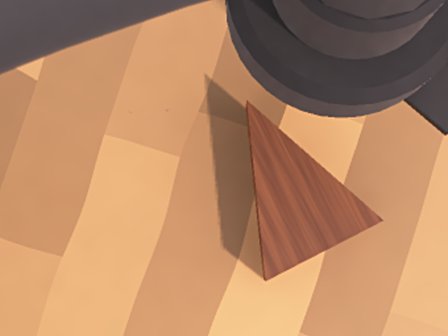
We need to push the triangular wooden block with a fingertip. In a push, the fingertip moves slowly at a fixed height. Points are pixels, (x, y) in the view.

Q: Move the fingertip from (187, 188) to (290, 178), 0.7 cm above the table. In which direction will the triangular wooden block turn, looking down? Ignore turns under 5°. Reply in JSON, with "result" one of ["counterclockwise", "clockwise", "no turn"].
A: {"result": "clockwise"}
